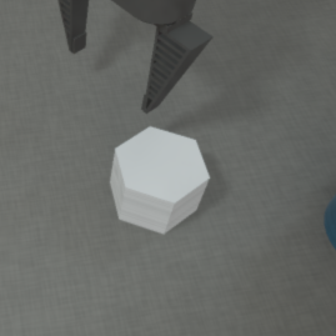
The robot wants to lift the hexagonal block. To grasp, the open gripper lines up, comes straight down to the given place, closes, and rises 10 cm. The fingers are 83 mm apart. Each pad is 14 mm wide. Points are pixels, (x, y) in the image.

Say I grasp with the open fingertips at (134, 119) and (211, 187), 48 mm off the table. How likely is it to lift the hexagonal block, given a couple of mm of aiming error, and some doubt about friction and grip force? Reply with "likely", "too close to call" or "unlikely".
unlikely
